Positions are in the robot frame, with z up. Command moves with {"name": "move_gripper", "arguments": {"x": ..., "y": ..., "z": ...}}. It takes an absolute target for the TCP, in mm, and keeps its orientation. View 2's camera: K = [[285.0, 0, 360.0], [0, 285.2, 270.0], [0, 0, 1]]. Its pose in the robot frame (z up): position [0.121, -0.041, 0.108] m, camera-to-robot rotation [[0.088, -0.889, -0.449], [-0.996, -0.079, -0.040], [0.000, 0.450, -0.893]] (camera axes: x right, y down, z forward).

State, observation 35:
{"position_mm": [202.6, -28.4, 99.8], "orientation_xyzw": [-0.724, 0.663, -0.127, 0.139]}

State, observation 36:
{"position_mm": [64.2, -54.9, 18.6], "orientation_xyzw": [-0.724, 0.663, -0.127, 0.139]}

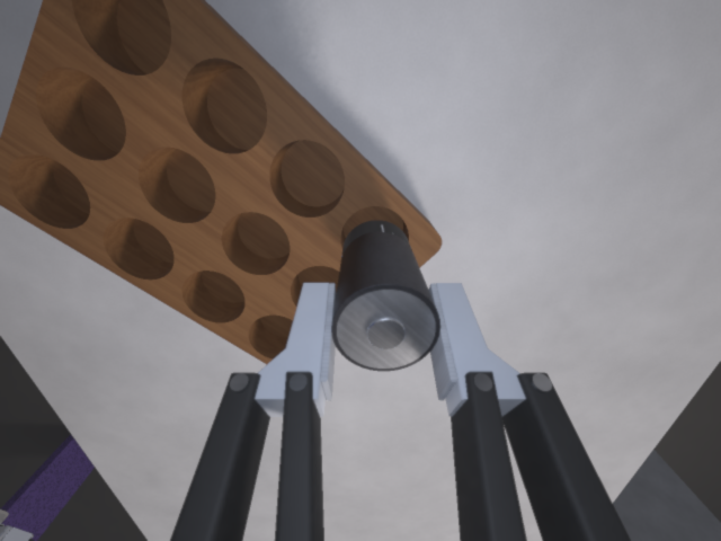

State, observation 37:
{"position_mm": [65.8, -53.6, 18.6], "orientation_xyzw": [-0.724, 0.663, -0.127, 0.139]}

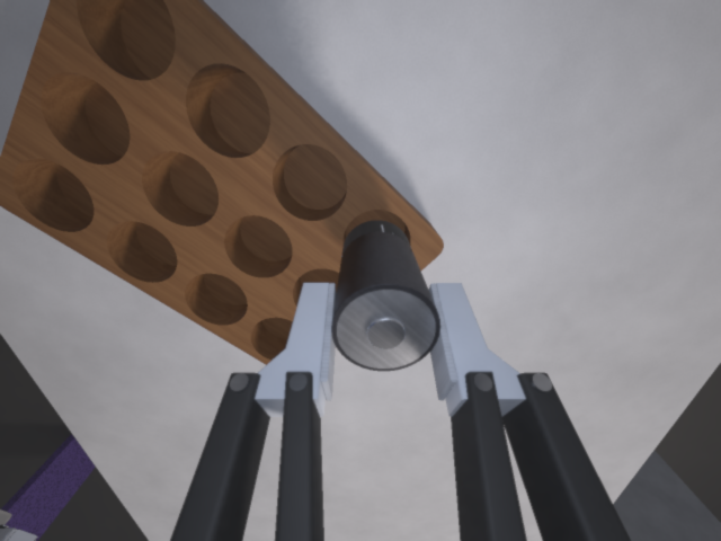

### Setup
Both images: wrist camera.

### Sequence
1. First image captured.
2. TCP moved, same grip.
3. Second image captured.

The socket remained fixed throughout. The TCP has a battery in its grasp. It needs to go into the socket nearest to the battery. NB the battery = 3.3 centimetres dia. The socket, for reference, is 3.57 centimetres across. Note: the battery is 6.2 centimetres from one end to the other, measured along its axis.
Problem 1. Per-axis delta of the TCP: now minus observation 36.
[1.6, 1.3, 0.0]
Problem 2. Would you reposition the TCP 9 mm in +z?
{"name": "move_gripper", "arguments": {"x": 65.8, "y": -53.6, "z": 27.6}}
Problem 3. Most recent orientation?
[-0.724, 0.663, -0.127, 0.139]
